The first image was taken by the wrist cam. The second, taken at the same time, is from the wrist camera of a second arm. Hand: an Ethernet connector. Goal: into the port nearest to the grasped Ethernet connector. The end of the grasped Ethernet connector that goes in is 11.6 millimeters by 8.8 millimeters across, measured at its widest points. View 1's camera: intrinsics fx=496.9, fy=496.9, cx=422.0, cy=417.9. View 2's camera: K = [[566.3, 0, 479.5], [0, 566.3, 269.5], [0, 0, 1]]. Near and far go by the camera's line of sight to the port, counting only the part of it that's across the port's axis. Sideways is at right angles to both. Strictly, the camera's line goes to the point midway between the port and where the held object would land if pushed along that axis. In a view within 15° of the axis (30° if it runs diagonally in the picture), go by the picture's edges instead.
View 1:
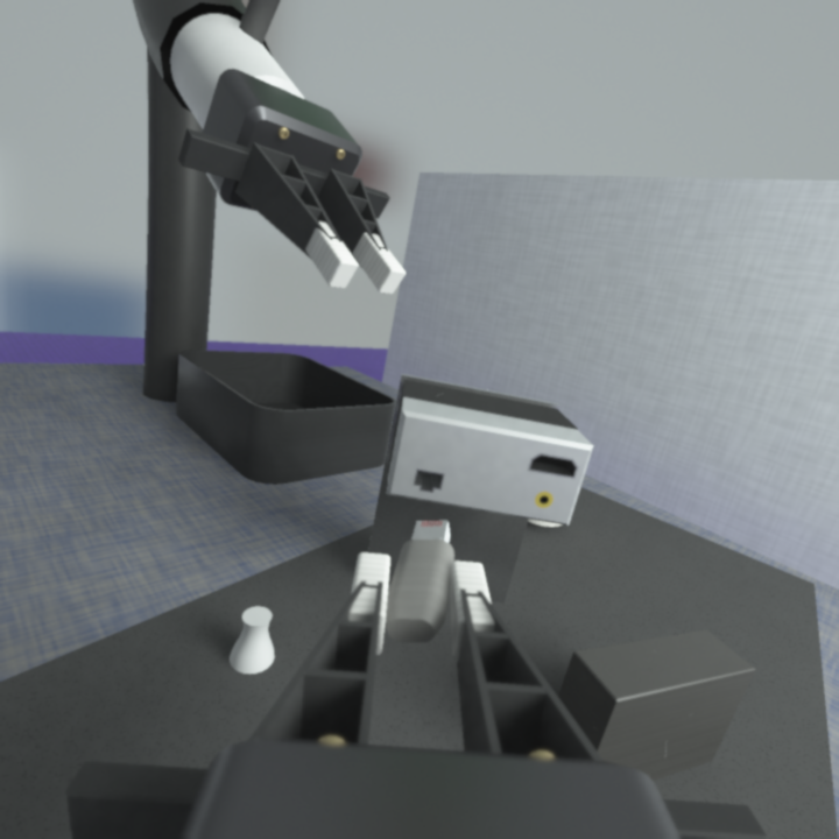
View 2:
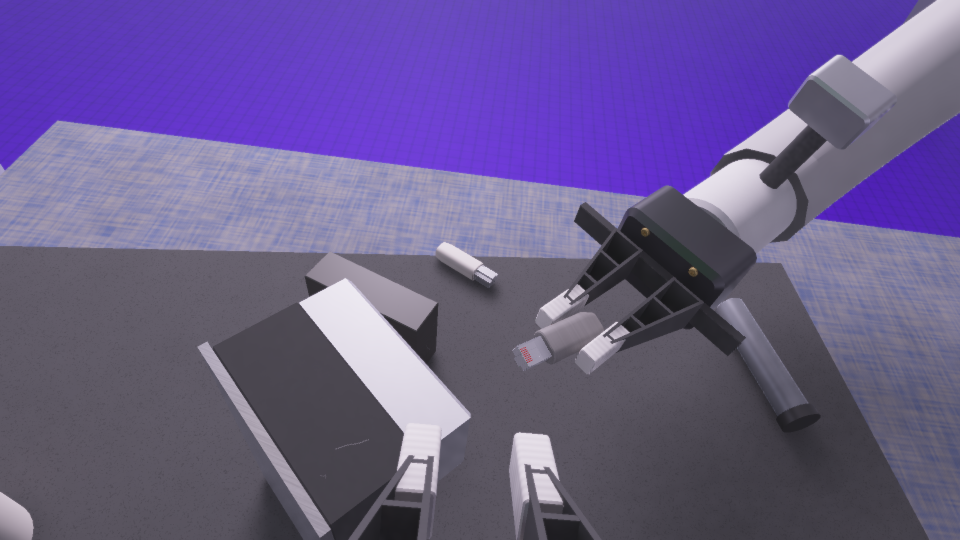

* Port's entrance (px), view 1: [429, 479]
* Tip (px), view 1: [433, 528]
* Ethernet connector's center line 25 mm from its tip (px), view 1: [423, 571]
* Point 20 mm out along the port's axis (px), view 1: [430, 498]
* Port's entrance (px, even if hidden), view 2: [442, 417]
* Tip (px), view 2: [520, 358]
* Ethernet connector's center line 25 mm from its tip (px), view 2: [558, 341]
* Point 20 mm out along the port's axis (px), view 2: [476, 392]
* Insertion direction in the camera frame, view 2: [-0.75, 0.45, -0.48]
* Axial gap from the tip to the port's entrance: 48.2 mm
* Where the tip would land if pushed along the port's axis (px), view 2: [442, 415]
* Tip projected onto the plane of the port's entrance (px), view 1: [429, 476]
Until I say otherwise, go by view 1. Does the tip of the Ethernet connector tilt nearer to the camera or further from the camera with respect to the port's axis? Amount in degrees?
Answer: Nearer, 4 deg
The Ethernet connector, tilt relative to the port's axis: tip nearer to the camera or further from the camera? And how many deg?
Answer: Nearer, 4 deg
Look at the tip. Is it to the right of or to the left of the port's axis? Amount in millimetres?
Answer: Right, 0.4 mm
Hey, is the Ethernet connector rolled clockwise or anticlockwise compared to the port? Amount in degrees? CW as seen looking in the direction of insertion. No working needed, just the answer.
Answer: Anticlockwise, 18 deg
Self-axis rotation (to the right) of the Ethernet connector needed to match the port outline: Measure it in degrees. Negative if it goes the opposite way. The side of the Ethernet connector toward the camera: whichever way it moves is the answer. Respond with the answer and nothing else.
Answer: +18
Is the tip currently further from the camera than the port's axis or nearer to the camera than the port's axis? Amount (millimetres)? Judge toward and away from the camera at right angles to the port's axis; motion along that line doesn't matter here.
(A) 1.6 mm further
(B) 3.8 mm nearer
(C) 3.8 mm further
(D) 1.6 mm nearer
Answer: D
